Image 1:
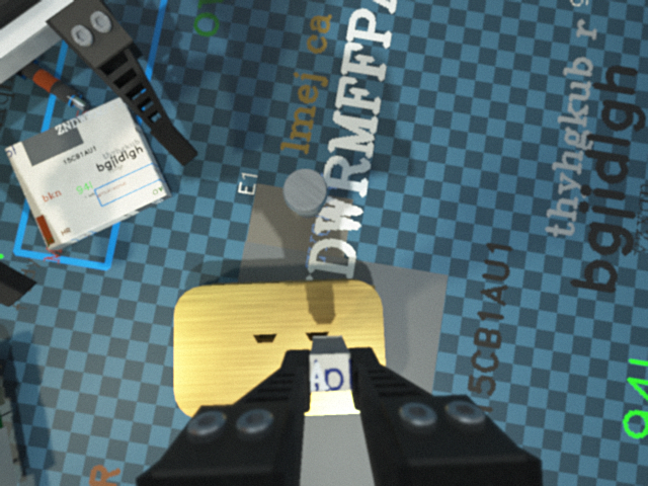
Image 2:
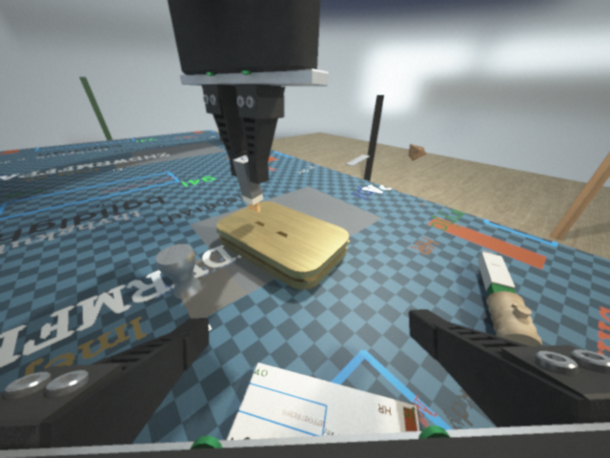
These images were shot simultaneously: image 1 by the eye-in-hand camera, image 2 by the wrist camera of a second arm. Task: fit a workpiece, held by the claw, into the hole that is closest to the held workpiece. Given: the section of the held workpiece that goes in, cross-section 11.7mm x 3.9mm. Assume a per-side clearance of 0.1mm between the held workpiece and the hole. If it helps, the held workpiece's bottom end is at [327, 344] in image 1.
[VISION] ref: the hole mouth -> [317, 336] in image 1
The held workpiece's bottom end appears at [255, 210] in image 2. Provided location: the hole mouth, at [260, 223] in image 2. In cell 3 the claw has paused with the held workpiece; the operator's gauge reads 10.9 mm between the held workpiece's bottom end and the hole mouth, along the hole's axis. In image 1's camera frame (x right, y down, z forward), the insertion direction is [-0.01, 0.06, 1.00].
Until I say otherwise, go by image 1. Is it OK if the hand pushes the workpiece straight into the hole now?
No. Tilt the workpiece's rear end 6 deg away from the viewer, pivoting on its tip. Shift the workpiece 4.7 mm to the left and 0.8 mm toward the viewer. Then slide it straight in.
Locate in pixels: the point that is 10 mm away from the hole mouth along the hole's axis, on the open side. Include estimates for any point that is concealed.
[317, 342]
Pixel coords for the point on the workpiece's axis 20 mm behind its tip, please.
[328, 354]
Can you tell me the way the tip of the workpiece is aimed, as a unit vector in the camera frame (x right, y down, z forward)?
[-0.01, 0.16, 0.99]
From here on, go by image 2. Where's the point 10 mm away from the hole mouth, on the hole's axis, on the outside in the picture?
[258, 213]
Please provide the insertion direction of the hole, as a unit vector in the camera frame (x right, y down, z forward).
[-0.01, 0.84, 0.53]
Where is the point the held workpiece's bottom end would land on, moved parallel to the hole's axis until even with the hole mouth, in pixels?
[257, 221]
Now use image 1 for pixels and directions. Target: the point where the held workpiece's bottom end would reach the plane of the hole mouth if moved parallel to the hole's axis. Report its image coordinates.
[326, 337]
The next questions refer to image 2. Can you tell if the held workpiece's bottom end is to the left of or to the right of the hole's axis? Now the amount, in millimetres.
left, 2.3 mm
